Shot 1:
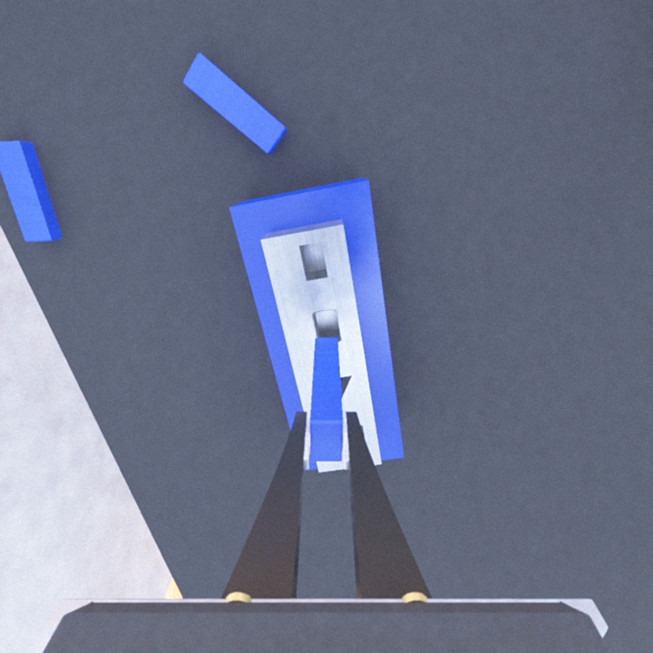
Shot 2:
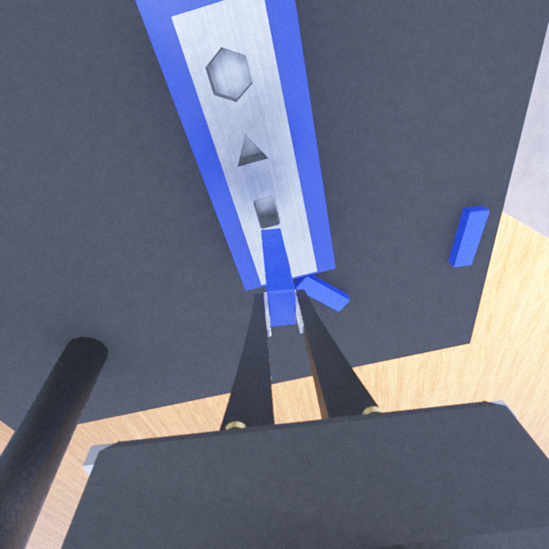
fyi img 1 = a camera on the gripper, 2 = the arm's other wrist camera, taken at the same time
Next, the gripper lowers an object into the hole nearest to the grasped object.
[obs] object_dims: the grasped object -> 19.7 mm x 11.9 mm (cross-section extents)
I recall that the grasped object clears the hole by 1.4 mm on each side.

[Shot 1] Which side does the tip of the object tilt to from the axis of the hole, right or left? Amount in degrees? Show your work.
Tip at (326, 353)
50 mm back along its center line: (326, 417)
If it were straight, that would be at (325, 412)
The difference has a component of 1.1 px right
At about 2.51 px/mm, that's 1.1 / 2.51 = 0.4 mm
Its tail end leans asin(0.4 / 50) = 0° that way
So: 0 degrees
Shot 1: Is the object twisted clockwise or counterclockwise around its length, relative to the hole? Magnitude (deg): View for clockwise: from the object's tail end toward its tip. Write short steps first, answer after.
Across its tip, its midline runs from (316, 353) to (336, 353)
Matched to the hole, that would run from (316, 355) to (336, 352)
So it's rolled about 10° clockwise
So: 10 degrees clockwise
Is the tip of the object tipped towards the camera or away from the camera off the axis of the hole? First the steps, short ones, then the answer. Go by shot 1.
If it were straight, the object would be seen about 28° from end-on
It's seen about 30° from end-on
Its tail end leans 30 - 28 = 2° away from the camera, so its tip points towards the camera
So: Towards
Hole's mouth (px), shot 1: (326, 328)
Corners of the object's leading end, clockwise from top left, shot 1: (316, 338), (336, 338), (336, 368), (316, 368)
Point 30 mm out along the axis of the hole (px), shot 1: (326, 350)
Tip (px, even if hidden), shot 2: (271, 243)
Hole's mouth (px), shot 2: (267, 213)
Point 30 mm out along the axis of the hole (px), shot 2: (270, 232)
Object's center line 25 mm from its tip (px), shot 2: (275, 263)
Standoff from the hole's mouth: 39.0 mm
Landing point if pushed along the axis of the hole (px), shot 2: (267, 216)
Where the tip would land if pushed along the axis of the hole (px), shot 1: (327, 324)
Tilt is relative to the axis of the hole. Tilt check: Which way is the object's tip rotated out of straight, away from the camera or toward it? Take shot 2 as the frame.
The tip is rotated 2° away from the camera.
